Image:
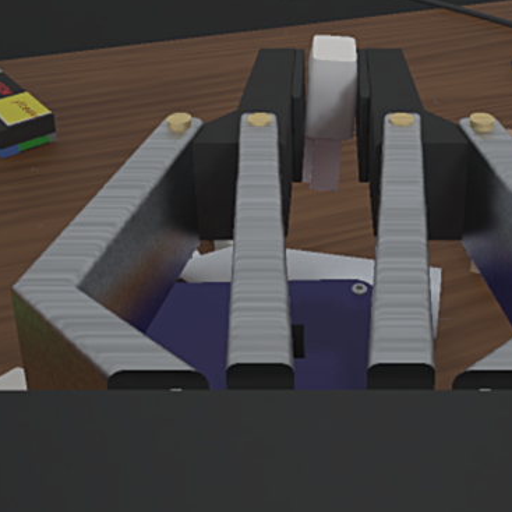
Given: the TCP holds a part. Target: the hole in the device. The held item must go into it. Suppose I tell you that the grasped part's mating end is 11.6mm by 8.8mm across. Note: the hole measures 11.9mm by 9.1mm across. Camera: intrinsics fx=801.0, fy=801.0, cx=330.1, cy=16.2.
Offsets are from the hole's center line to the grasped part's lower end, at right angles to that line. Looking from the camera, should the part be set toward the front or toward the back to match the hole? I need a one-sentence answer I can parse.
It should be set toward the front.
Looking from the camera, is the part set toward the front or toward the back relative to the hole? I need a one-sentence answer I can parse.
It is set toward the back.
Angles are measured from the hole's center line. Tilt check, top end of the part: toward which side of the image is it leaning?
Right
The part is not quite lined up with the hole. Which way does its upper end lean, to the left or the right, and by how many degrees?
To the right, 3°
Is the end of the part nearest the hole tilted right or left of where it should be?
left
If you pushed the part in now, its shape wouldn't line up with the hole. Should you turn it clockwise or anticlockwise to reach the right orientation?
Turn it anticlockwise.
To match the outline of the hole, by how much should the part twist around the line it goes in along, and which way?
Anticlockwise, 4°.
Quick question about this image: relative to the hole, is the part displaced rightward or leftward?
It's displaced rightward.
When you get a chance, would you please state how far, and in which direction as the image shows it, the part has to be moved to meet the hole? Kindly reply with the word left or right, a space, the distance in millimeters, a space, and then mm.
left 7 mm
